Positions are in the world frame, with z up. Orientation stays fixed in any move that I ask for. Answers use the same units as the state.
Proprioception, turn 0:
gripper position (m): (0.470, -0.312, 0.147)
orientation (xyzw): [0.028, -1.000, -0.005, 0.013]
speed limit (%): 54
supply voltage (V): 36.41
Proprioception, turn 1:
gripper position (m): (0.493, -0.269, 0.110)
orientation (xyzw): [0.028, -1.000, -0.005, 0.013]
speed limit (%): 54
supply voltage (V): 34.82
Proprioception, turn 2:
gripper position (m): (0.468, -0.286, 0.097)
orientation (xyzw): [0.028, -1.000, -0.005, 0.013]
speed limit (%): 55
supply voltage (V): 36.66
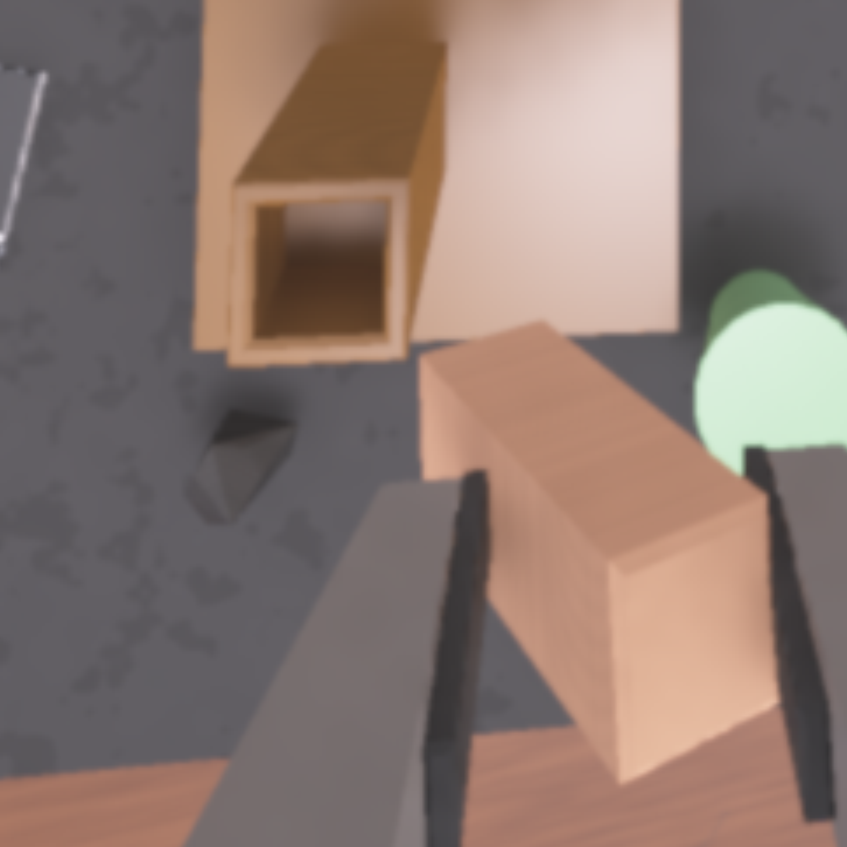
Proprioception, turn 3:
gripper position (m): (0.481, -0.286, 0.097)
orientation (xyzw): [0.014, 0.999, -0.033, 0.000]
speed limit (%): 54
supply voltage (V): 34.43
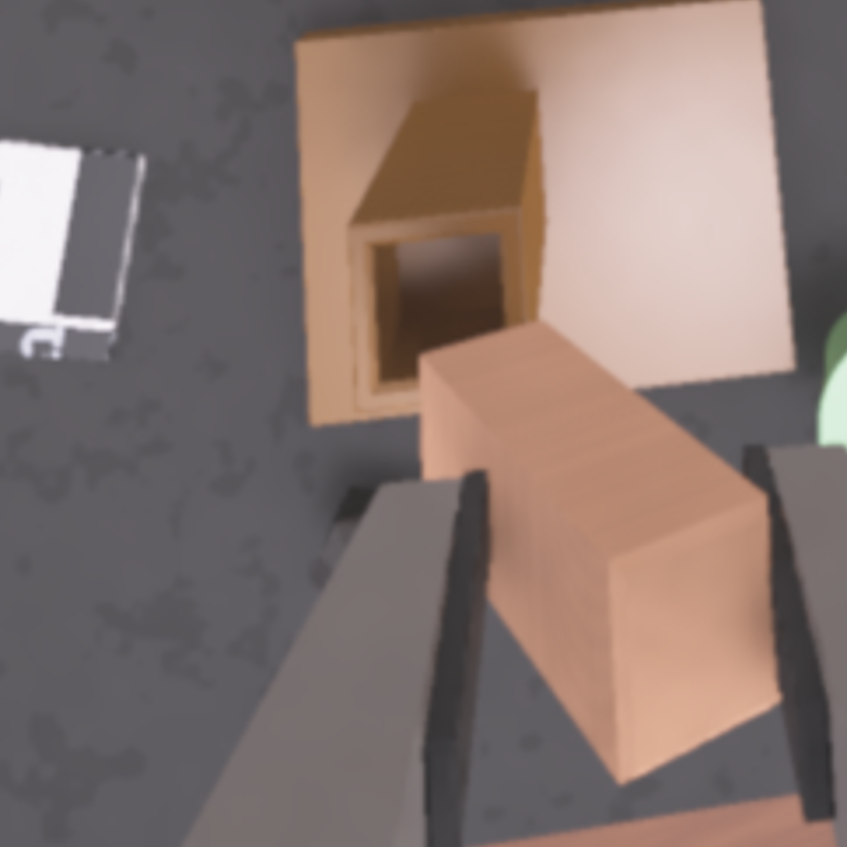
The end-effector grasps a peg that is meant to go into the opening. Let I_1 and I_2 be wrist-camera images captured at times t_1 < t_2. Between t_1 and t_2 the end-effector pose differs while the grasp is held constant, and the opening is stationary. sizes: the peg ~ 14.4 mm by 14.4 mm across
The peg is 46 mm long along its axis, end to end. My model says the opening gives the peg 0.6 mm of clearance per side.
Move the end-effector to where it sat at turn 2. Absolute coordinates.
(0.468, -0.286, 0.097)
